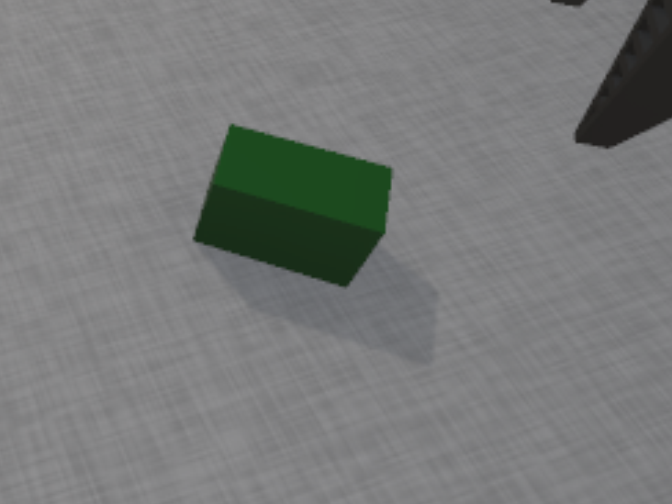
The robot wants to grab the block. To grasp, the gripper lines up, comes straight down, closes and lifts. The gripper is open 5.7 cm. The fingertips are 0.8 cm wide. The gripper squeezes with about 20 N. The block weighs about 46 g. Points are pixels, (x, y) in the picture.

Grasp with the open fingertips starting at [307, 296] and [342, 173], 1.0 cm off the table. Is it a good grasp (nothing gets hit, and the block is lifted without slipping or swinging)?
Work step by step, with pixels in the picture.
Way in: clear.
The fingers overlap it by 2.3 cm from their tips.
Width at the pads: 2.8 cm
Once gripped, the pads press on it head-on.
Weight: about 46 g
Center of mass: [288, 205], 1.5 cm horizontally from the middle of where it's gripped
The pads can hold that.
Answer: Yes
